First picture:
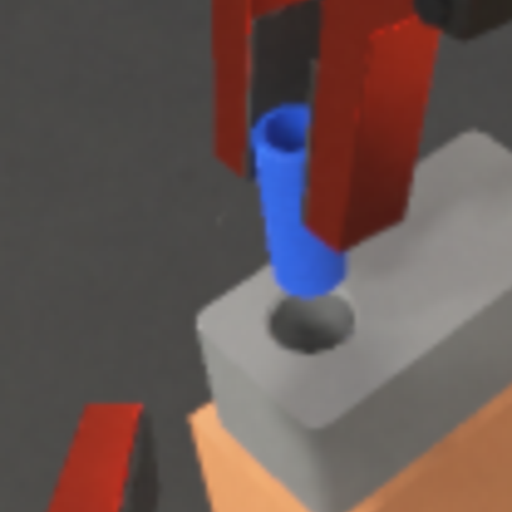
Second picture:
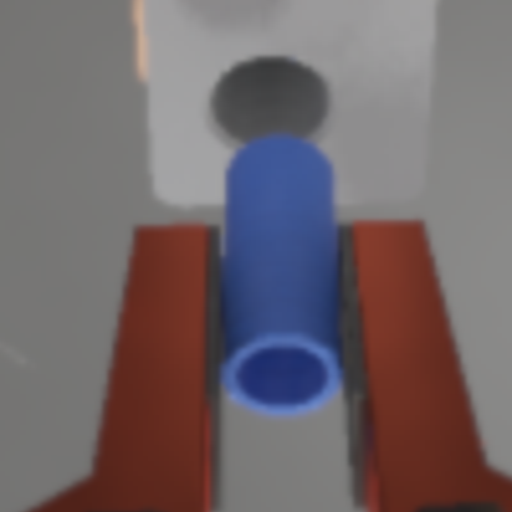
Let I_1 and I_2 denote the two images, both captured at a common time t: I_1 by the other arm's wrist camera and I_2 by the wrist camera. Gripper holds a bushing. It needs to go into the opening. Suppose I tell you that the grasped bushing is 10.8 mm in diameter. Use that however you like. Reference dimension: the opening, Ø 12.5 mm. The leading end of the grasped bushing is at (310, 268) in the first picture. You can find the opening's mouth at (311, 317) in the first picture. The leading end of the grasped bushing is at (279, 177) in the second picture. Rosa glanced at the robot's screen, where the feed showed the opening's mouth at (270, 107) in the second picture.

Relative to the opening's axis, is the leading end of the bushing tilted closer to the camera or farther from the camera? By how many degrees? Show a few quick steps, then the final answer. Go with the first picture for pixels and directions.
If it were straight, the bushing would be seen about 42° from end-on
It's seen about 43° from end-on
Its tail end leans 43 - 42 = 1° farther from the camera, so its leading end points closer to the camera
So: 1 degree closer

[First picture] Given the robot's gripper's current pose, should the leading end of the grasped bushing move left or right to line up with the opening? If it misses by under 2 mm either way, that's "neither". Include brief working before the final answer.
Leading end at (310, 268), opening at (311, 317)
Gap along the axis ≈ 11.2 mm
Pushed straight in, it lands at (316, 318)
Its miss has a component of 4.7 px right
Scale that way ≈ 6.71 px/mm
Offset = 4.7 / 6.71 = 0.7 mm
So: neither
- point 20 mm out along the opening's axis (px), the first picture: (300, 225)
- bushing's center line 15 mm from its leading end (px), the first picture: (301, 194)
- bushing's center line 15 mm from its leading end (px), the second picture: (281, 283)
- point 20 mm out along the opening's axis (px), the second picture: (274, 241)
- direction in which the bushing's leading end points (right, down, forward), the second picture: [-0.02, -0.60, 0.80]
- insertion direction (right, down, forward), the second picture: [-0.04, -0.60, 0.80]
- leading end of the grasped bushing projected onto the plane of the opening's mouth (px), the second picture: (277, 105)

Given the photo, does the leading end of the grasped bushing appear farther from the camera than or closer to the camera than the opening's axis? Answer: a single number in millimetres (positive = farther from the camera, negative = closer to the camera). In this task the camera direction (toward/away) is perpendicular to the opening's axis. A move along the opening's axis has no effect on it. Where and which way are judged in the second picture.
-0.3
